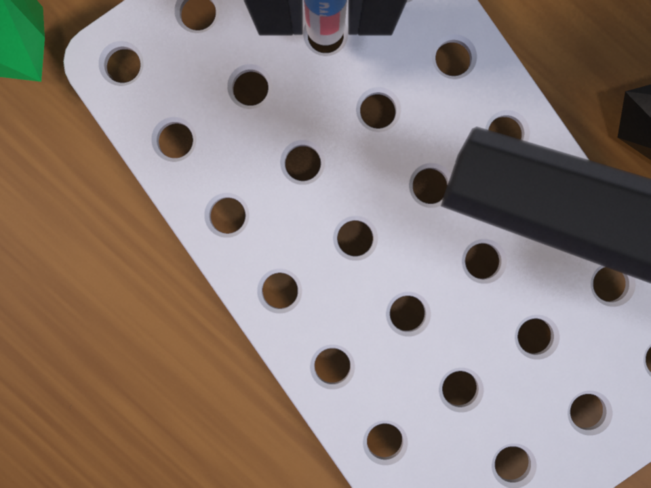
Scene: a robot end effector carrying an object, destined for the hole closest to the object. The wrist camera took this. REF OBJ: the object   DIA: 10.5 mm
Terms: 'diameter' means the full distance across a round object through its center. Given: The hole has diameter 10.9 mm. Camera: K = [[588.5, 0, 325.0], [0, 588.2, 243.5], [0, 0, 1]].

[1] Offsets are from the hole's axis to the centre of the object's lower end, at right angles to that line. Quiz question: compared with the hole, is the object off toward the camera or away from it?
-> Toward it
